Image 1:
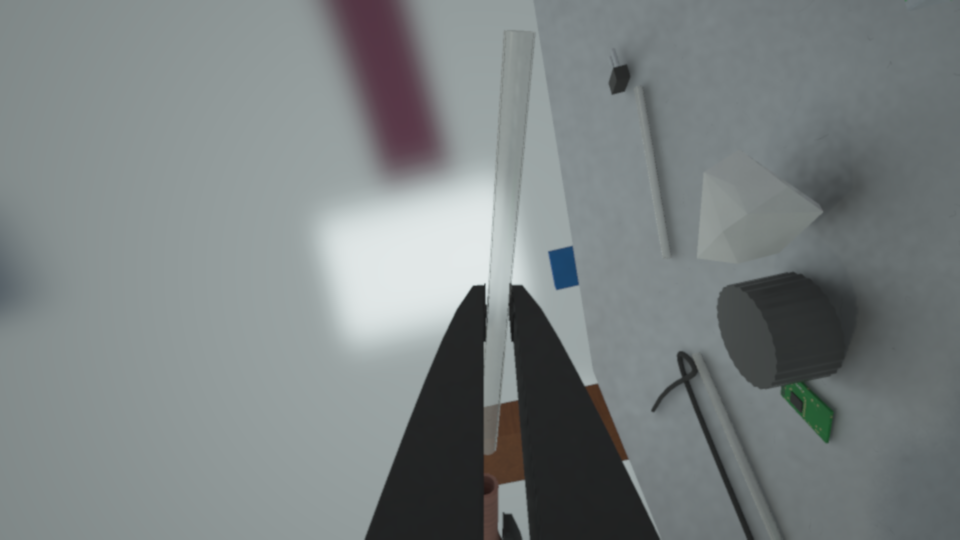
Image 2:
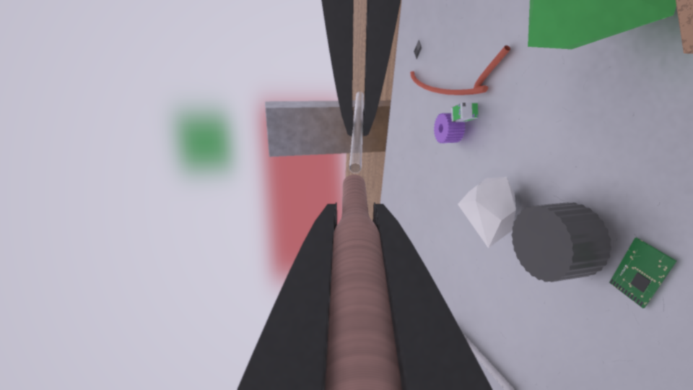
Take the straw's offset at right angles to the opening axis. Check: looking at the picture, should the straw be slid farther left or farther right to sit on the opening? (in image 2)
Farther left
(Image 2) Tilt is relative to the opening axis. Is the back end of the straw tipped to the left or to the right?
right
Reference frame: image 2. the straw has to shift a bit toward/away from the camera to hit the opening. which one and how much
toward, 1.0 mm
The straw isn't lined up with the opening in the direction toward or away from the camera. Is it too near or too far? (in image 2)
Too far
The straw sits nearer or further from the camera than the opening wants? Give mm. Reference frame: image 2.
Further, 1.0 mm.
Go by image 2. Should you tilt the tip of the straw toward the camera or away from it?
toward
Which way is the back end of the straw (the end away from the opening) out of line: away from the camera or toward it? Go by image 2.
Toward it
